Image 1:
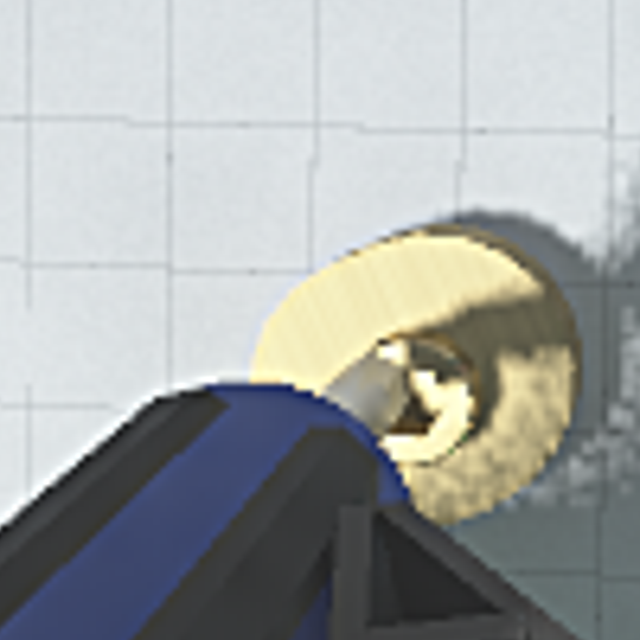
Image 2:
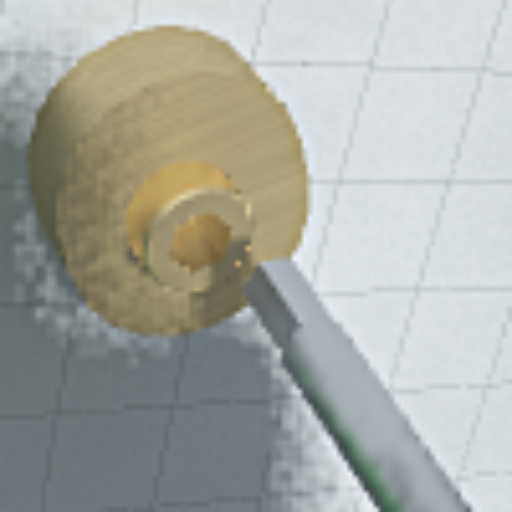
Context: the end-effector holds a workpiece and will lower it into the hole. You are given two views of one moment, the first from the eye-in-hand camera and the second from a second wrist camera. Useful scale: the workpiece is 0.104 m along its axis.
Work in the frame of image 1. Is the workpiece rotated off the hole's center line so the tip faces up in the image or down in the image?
up

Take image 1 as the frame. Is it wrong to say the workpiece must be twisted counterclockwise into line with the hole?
No

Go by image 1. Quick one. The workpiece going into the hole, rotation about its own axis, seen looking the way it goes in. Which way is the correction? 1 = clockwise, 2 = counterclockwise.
2

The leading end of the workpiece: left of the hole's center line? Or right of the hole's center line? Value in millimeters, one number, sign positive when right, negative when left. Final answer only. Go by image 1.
-1

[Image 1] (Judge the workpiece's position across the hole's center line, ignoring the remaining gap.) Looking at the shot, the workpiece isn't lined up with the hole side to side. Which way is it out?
Left

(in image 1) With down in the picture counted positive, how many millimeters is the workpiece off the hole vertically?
-3 mm
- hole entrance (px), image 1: (408, 402)
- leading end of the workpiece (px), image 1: (374, 385)
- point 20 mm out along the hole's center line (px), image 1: (367, 449)
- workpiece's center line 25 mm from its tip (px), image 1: (318, 459)
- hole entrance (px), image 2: (200, 242)
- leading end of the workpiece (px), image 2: (271, 282)
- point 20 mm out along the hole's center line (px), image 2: (291, 371)
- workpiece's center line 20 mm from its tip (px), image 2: (364, 422)
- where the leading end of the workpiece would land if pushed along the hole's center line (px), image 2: (232, 228)
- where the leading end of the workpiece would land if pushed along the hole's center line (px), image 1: (392, 368)
